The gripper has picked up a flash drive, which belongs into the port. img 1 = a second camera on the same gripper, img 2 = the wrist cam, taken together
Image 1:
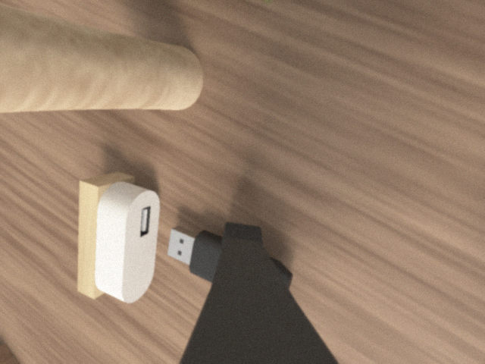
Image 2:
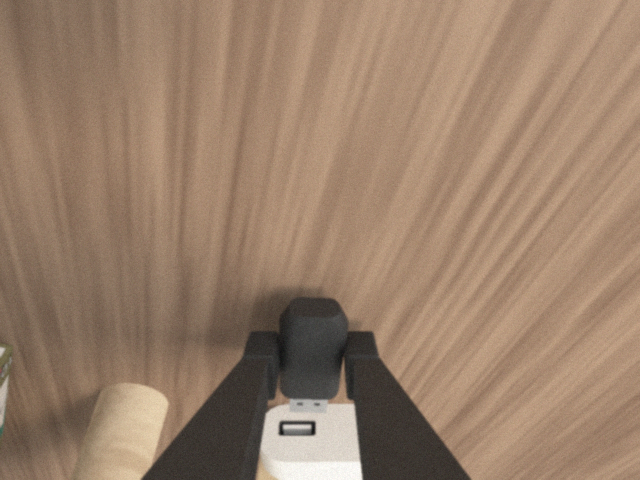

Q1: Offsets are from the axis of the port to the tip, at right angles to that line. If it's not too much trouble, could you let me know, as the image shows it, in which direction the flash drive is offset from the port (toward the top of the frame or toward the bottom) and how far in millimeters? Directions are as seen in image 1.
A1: Toward the bottom of the frame, 3.2 mm

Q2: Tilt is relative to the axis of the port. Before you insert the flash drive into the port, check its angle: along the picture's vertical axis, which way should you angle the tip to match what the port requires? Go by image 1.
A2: Down

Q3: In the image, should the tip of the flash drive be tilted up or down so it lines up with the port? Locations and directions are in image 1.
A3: down

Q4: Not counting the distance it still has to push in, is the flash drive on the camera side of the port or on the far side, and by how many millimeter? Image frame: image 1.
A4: On the far side, 2.5 mm.

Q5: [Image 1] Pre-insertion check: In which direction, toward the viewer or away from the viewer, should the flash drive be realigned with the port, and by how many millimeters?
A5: Toward the viewer, 2.5 mm
